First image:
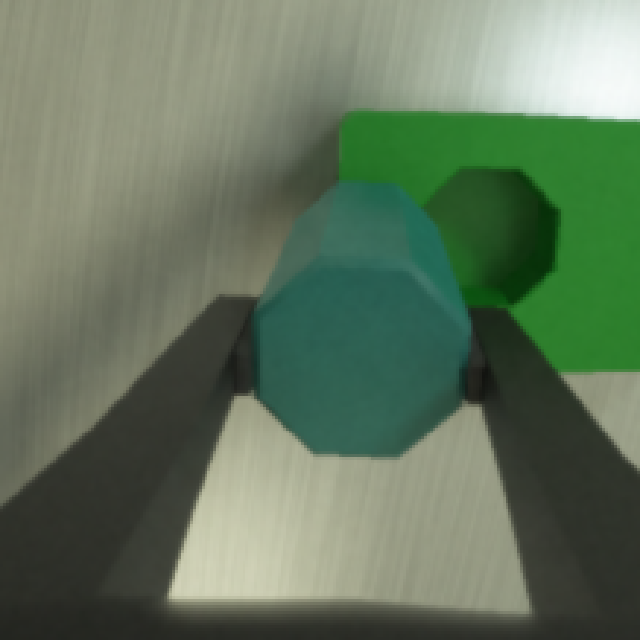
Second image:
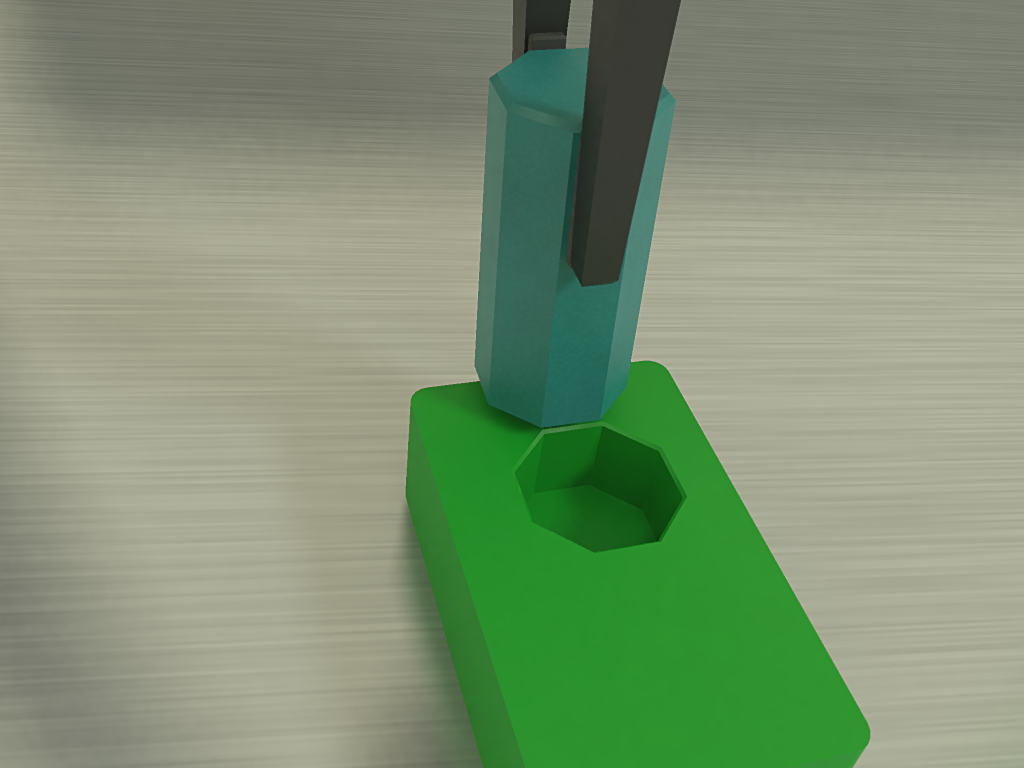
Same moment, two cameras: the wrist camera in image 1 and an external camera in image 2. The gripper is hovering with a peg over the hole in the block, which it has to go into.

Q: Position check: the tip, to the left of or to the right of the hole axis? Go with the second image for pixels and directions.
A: left
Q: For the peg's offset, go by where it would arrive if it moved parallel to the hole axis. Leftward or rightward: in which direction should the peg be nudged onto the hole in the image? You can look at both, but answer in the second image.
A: Rightward
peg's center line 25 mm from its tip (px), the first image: (363, 281)
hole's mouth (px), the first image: (488, 239)
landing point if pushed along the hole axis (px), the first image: (364, 247)
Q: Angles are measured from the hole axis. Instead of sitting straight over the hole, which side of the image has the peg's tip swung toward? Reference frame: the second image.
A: Right
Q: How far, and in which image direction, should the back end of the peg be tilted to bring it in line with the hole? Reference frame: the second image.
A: 3° to the right
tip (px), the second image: (549, 380)
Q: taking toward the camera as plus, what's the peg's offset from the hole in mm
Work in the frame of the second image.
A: -23.6 mm
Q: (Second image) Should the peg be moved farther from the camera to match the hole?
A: No
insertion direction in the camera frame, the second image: [-0.10, 0.73, 0.68]
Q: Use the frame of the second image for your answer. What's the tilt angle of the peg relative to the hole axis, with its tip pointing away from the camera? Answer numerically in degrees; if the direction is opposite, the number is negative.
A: -2
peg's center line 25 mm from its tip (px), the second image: (560, 285)
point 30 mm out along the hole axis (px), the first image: (516, 270)
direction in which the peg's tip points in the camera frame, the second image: [-0.06, 0.76, 0.65]
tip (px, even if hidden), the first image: (365, 250)
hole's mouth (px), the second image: (599, 483)
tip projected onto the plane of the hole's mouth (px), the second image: (547, 391)
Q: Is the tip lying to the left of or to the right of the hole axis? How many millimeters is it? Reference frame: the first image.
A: 27.6 mm left
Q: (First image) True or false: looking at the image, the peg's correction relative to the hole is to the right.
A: True
